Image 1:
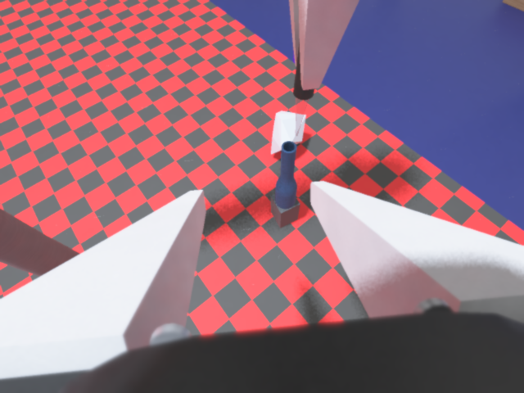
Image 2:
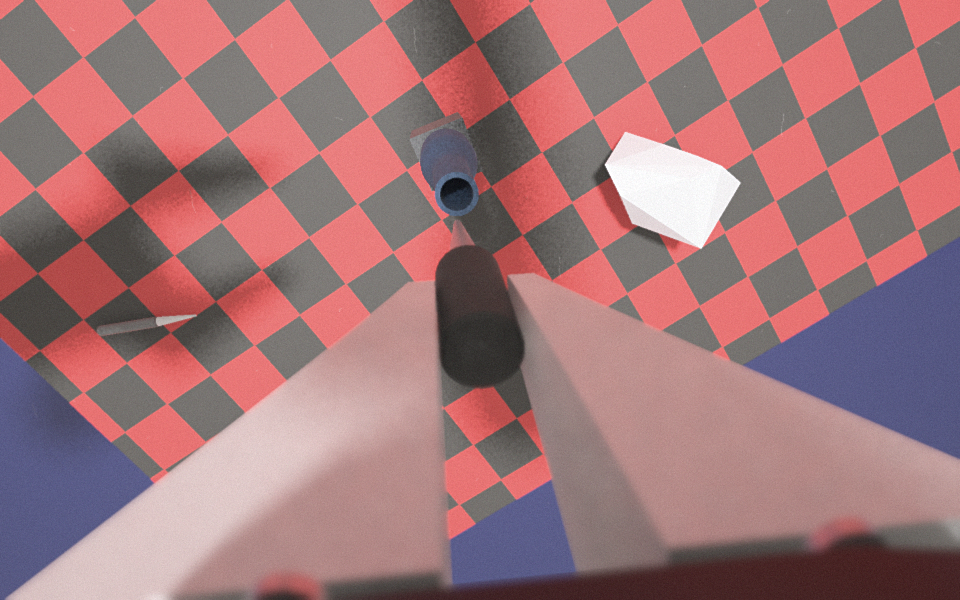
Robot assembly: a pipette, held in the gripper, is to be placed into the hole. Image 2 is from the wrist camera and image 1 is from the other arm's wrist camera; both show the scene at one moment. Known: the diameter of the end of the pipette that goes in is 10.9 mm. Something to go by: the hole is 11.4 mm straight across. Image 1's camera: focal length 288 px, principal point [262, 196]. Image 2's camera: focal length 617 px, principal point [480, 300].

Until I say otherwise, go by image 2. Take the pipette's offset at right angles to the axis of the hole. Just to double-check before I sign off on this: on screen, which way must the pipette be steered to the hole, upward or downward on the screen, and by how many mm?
Upward, 6.0 mm
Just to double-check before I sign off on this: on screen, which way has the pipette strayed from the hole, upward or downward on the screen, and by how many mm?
Downward, 6.0 mm
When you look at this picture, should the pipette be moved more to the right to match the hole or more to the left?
right
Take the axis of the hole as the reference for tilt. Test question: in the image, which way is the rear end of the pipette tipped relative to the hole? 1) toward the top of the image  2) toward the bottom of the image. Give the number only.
2
